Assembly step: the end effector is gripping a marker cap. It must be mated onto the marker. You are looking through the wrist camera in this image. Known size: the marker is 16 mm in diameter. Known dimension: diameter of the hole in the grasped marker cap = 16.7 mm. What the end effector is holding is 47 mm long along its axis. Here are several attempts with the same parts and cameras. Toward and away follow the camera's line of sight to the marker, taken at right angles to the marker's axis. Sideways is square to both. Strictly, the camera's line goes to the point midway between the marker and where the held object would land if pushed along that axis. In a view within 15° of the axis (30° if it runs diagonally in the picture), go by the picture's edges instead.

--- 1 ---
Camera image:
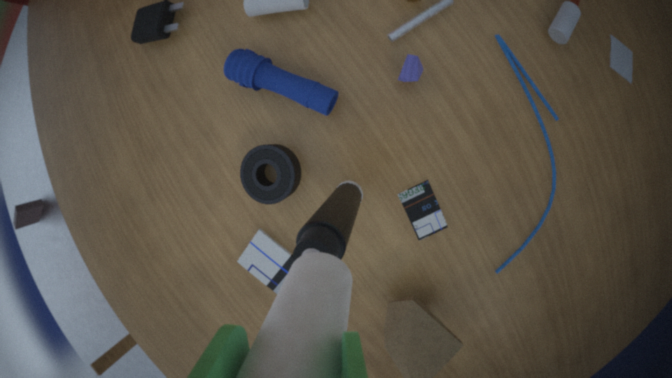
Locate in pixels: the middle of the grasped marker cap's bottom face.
x=320, y=279

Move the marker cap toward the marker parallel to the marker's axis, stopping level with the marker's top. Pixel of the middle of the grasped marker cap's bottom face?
x=323, y=272

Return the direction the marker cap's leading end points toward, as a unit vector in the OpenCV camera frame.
[0.12, -0.25, 0.96]

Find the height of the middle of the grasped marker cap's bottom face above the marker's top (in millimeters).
4

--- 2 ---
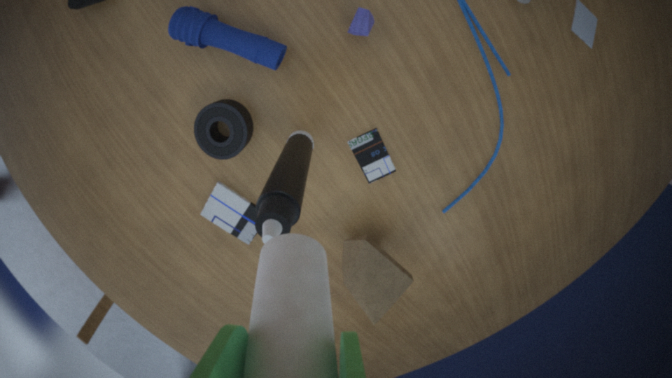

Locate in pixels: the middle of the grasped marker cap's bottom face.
x=293, y=257

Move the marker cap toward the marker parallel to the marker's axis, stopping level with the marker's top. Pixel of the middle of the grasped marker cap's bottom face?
x=299, y=220

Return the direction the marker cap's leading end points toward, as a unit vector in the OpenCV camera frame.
[-0.08, -0.50, 0.86]

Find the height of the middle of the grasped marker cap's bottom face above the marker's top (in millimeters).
20

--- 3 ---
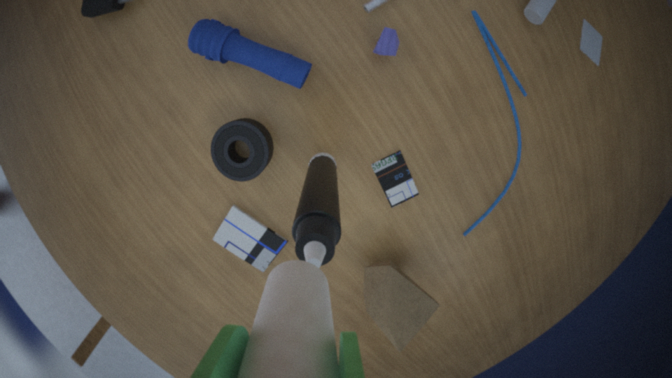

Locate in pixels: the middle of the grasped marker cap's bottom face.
x=297, y=287

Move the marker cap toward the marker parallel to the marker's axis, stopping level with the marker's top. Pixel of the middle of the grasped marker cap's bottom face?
x=300, y=268

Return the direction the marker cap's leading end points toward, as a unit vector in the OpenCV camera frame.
[-0.07, -0.14, 0.99]

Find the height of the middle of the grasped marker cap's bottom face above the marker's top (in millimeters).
10

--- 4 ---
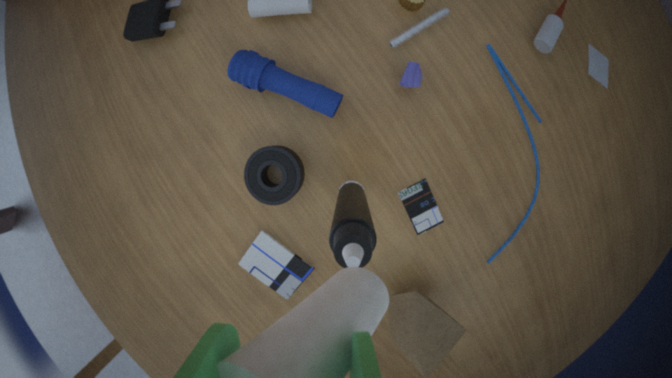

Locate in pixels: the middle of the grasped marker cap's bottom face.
x=358, y=295

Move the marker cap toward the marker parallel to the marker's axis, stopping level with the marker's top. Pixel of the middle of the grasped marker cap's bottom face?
x=357, y=273

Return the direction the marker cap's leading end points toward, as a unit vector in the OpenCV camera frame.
[0.44, -0.09, 0.89]

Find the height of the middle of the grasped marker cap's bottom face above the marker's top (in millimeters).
15

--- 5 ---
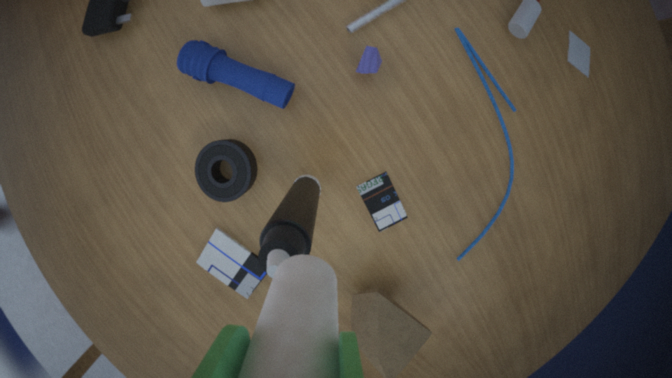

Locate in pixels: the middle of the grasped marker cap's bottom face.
x=305, y=281

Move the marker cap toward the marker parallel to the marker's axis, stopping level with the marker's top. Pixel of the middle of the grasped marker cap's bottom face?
x=305, y=281

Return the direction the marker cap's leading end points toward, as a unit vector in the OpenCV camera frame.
[0.00, -0.21, 0.98]

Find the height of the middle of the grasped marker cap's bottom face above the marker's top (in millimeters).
0

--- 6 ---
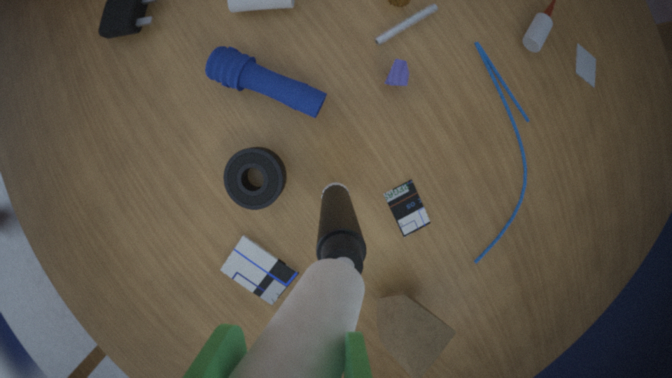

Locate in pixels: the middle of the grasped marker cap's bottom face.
x=333, y=286

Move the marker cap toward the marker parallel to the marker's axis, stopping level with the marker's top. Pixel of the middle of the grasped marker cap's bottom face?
x=333, y=277

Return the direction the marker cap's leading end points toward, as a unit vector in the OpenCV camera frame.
[0.23, -0.17, 0.96]

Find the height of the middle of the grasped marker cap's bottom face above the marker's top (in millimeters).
5

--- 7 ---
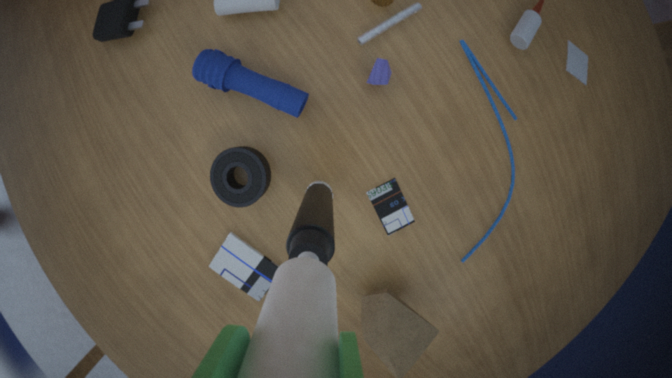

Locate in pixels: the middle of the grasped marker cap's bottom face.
x=304, y=284

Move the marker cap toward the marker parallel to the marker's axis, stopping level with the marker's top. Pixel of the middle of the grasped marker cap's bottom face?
x=306, y=272

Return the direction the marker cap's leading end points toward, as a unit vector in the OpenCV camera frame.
[-0.01, -0.18, 0.98]

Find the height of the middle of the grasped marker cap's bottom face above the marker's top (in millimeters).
8

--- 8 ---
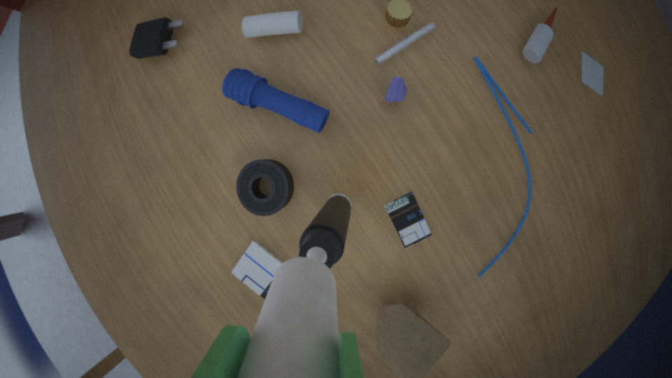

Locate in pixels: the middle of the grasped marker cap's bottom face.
x=304, y=284

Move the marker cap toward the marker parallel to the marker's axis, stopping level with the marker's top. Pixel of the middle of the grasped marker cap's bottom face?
x=313, y=264

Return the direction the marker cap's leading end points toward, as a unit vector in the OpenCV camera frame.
[-0.01, -0.18, 0.98]

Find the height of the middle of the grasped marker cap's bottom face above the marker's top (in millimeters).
16
